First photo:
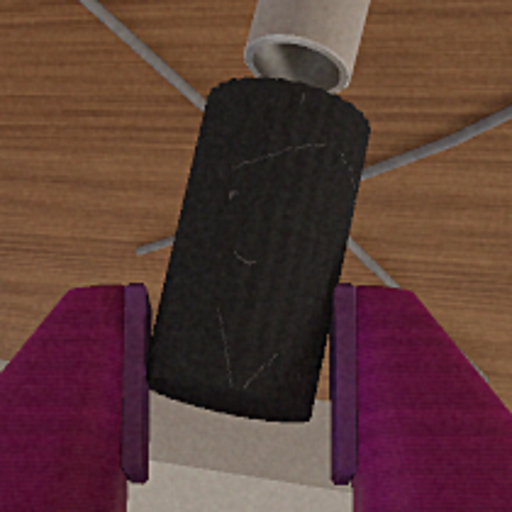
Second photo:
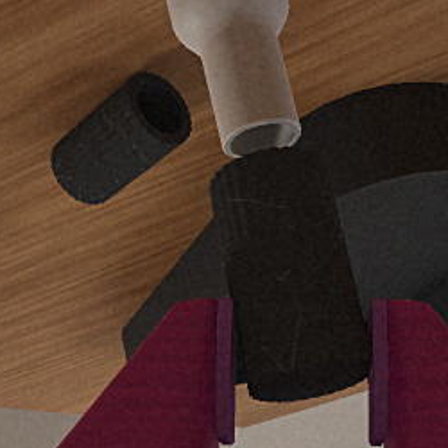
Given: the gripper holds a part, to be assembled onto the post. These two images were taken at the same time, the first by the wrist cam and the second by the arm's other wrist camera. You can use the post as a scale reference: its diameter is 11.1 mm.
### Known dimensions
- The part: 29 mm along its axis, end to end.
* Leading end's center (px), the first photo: [288, 115]
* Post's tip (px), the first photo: [296, 68]
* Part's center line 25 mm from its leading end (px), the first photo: [235, 356]
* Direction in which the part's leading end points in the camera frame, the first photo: [0.21, -0.96, 0.17]
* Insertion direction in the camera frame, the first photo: [0.24, -0.94, 0.26]
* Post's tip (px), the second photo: [262, 140]
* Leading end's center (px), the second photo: [268, 180]
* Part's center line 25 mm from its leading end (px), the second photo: [305, 349]
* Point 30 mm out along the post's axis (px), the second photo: [313, 347]
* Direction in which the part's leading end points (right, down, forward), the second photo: [-0.20, -0.94, 0.28]
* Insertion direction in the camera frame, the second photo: [-0.23, -0.95, 0.19]
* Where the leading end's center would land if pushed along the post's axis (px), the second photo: [259, 143]
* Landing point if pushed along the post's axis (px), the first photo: [301, 66]

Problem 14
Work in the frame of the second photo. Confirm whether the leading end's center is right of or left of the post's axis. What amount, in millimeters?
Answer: Left, 0.5 mm

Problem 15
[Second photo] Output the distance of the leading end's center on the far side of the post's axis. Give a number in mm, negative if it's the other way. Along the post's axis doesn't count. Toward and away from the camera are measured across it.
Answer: 0.5

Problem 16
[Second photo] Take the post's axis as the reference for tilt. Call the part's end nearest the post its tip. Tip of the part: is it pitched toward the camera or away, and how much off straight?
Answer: Away, 5°

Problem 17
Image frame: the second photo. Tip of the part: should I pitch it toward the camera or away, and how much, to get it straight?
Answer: Toward, 5°

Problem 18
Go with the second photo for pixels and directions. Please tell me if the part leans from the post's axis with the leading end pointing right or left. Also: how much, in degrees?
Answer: Right, 1 degree

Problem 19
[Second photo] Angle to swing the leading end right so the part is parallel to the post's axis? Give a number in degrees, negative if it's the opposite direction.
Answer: -1
